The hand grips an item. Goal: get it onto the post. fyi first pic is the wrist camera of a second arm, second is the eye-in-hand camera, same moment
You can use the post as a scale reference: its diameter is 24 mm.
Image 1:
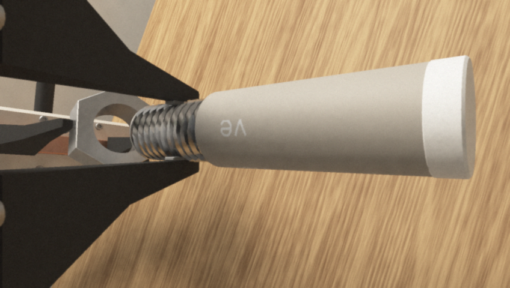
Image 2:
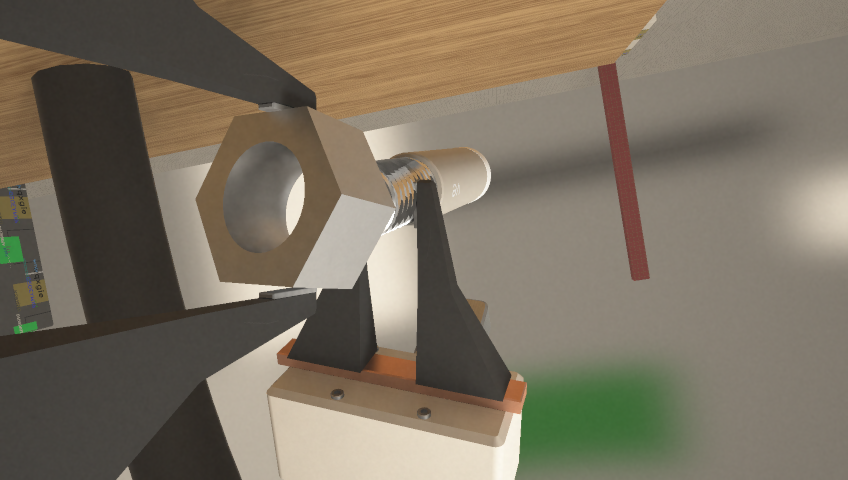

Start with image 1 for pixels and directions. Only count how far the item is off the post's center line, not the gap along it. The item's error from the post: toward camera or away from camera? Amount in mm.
Away from camera, 2 mm.
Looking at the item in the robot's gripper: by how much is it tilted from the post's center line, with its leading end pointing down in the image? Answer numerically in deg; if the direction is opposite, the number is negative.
-13
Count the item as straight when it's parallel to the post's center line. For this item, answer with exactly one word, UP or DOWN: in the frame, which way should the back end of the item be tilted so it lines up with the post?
UP
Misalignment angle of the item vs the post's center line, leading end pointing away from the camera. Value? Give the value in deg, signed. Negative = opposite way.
-14
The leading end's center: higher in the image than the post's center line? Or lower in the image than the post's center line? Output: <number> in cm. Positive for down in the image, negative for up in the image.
-0.3
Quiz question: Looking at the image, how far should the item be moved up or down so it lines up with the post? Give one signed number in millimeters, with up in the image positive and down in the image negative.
-3 mm
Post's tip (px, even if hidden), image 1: (152, 132)
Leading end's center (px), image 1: (121, 128)
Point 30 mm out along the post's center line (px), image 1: (115, 134)
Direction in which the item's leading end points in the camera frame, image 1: [0.60, -0.21, -0.77]
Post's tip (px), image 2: (359, 202)
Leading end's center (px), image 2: (322, 210)
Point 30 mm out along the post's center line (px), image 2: (305, 216)
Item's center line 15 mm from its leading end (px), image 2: (279, 200)
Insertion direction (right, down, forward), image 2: [0.34, -0.18, 0.92]
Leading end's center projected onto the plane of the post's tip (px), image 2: (368, 198)
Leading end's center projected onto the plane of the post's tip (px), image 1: (155, 125)
